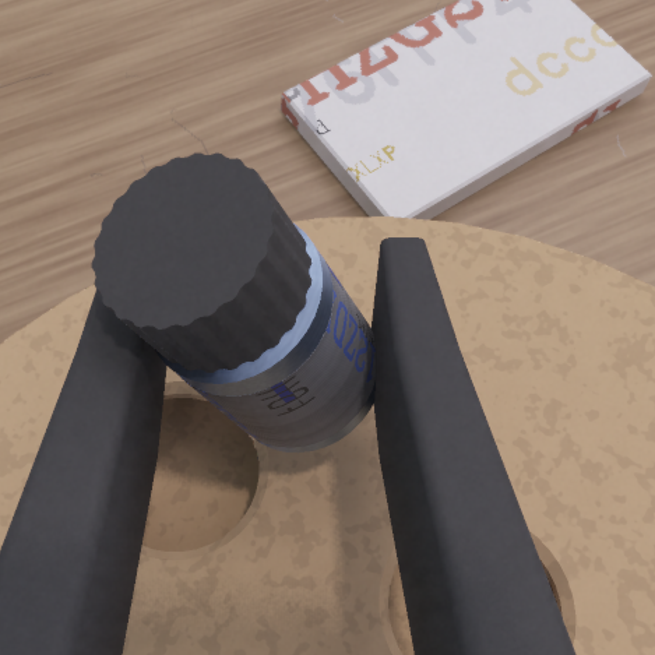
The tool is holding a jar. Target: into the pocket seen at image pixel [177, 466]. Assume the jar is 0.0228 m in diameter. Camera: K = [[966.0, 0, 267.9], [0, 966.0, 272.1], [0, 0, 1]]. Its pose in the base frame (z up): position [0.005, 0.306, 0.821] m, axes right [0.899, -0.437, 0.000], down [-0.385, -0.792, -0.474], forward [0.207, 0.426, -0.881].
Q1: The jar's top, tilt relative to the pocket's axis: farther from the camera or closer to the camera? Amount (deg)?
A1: farther, 3 degrees

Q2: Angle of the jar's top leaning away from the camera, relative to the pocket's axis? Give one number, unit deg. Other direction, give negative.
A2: 3
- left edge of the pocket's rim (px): (95, 473)
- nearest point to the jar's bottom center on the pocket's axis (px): (170, 441)
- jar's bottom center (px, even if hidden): (309, 379)

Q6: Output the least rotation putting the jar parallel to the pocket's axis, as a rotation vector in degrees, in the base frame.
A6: [10, 19, 0]

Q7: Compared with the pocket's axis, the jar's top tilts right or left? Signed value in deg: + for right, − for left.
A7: -21
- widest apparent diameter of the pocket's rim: 165 px
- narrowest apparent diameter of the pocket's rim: 156 px

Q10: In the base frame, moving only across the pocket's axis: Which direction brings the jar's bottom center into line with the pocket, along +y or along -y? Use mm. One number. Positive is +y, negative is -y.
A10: 0
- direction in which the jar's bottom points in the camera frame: [0.37, 0.46, 0.81]
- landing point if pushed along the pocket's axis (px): (306, 408)

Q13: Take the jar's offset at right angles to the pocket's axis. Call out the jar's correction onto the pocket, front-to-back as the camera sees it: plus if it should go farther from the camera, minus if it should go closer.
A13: -8 mm

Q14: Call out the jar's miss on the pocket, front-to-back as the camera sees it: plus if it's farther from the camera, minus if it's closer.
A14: +8 mm

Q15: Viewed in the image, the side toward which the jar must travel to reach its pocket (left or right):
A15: Left

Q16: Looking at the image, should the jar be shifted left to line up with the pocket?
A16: Yes
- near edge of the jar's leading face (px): (314, 441)

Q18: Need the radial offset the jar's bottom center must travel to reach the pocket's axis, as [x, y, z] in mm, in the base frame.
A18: [-21.4, 0.2, 0.0]
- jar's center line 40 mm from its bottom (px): (186, 244)

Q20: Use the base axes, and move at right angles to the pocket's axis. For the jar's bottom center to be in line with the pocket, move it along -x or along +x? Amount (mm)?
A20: -x, 21 mm
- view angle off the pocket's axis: 18 degrees
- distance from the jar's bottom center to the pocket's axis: 21 mm
